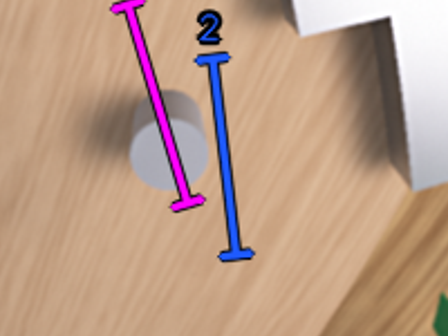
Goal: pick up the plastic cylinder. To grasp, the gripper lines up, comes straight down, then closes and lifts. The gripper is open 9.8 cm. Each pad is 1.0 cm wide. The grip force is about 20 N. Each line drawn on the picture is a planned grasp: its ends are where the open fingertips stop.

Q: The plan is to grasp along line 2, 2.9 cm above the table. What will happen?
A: The fingers miss it, and close on air.
